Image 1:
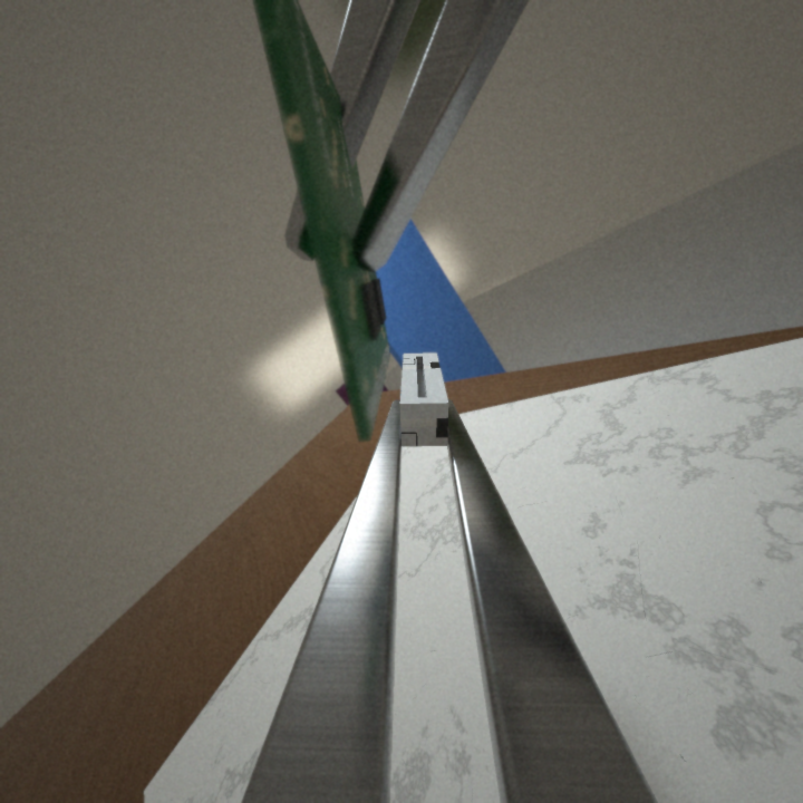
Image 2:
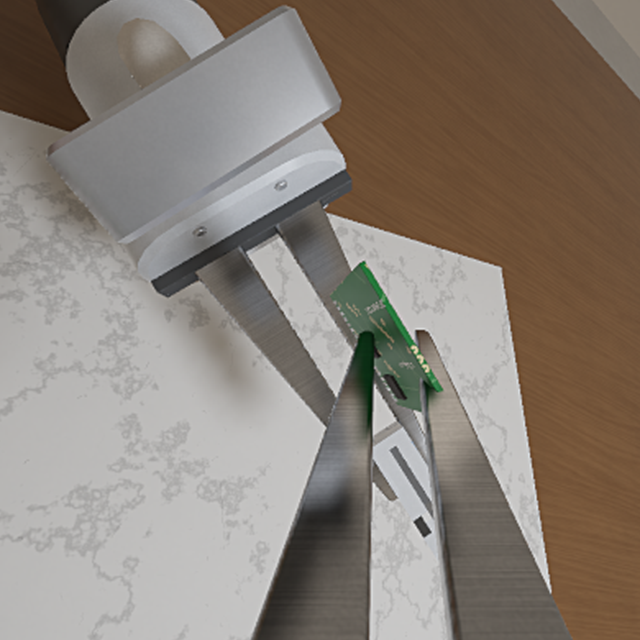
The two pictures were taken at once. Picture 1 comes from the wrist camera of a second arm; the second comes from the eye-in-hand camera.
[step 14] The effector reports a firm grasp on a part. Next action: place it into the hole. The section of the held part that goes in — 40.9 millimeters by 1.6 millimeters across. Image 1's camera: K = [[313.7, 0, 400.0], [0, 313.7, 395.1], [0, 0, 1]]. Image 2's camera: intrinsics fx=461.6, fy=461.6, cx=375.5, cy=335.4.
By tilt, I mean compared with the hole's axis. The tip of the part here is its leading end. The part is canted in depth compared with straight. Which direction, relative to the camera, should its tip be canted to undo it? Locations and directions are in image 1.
Away from the camera

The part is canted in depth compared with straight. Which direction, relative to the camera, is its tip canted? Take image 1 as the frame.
Toward the camera

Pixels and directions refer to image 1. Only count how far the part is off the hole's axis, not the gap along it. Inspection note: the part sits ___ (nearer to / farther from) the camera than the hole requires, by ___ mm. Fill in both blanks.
Nearer to, 57.0 mm

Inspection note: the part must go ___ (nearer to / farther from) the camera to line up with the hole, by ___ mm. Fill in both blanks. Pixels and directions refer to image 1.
Farther from, 57.0 mm

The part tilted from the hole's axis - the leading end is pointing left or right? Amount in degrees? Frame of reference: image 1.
Right, 7 degrees

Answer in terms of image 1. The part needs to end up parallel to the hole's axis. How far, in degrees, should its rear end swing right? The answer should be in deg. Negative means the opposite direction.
7

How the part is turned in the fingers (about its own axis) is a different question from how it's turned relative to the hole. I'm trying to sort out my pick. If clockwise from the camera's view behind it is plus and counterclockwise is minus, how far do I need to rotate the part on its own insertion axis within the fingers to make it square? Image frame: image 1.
32°

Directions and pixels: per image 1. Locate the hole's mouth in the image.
(420, 373)

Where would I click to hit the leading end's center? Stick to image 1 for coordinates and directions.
(379, 385)

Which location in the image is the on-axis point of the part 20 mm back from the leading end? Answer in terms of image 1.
(358, 275)

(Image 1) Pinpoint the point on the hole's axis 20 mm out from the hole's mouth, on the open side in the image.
(420, 321)

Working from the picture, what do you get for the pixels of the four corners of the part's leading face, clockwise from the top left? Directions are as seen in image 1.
(384, 357), (390, 356), (371, 440), (359, 441)

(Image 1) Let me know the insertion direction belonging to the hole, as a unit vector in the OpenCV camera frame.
[0.04, 0.90, 0.43]

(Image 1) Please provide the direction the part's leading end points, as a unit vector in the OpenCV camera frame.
[0.16, 0.91, 0.38]

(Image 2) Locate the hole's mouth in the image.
(423, 496)

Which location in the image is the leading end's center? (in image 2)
(365, 349)

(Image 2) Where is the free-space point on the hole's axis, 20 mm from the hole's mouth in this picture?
(436, 516)

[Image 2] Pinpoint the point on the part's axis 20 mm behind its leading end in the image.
(380, 347)

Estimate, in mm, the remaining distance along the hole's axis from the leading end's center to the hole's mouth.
20.2 mm

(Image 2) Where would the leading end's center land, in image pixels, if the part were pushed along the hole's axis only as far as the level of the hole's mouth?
(361, 349)

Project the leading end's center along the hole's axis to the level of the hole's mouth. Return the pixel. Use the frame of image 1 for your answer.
(386, 470)

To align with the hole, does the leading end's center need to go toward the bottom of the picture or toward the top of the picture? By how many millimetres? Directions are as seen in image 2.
Down, 53.4 mm

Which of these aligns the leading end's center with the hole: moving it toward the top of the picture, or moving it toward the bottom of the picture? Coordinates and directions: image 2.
Down
